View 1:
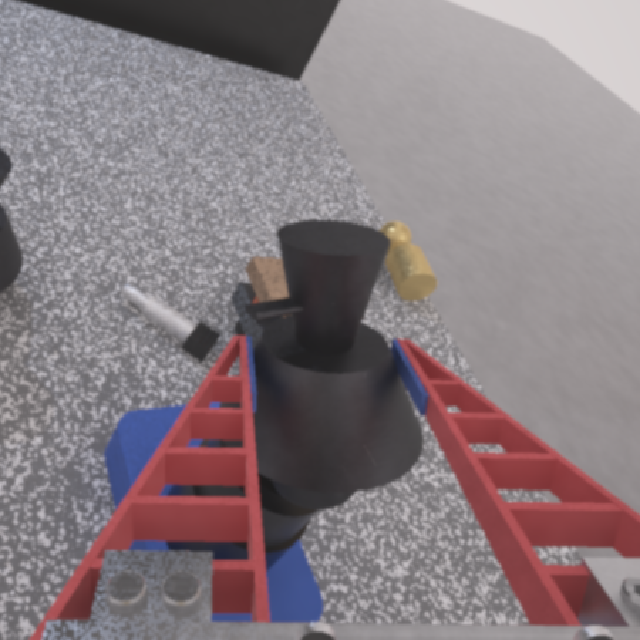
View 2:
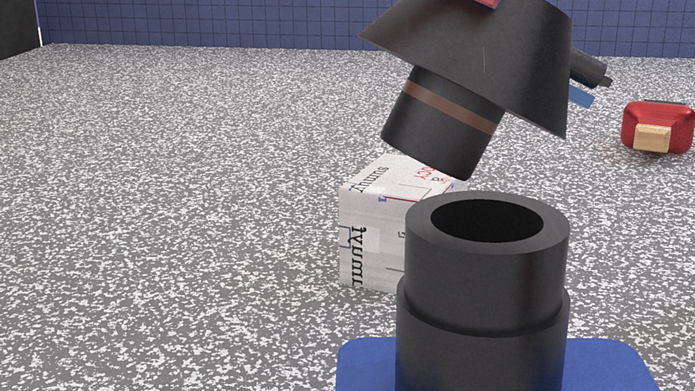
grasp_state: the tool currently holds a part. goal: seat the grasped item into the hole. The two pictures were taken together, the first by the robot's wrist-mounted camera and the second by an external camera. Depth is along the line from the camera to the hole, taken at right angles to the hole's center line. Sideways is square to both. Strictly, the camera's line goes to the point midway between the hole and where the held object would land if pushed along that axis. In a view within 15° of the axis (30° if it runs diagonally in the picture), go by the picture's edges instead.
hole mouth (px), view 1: (278, 452)
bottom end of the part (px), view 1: (313, 479)
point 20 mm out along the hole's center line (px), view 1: (305, 419)
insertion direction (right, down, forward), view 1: [-0.37, 0.73, 0.57]
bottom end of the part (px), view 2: (423, 159)
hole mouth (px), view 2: (486, 219)
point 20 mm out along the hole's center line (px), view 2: (490, 145)
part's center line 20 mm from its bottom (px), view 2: (459, 88)
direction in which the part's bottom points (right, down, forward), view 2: [-0.44, 0.88, 0.17]
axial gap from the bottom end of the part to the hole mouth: 15.3 mm
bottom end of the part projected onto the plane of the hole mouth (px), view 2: (421, 214)
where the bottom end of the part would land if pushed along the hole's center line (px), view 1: (290, 503)

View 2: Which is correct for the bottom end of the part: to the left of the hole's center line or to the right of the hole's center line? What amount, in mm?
16.7 mm left

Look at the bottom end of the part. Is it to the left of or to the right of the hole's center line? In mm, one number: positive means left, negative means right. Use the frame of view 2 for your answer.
16.7

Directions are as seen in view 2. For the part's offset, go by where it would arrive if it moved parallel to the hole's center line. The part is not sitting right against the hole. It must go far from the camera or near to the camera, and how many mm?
Near to the camera, by 1.4 mm.

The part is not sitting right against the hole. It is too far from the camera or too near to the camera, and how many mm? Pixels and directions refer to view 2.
Too far from the camera, by 1.4 mm.

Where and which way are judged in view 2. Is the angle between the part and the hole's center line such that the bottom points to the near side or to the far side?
near side

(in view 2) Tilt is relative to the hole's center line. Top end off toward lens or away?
away

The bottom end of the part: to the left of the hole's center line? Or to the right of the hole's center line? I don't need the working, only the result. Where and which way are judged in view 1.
right

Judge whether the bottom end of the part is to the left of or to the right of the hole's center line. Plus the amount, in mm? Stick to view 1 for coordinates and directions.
12.7 mm right
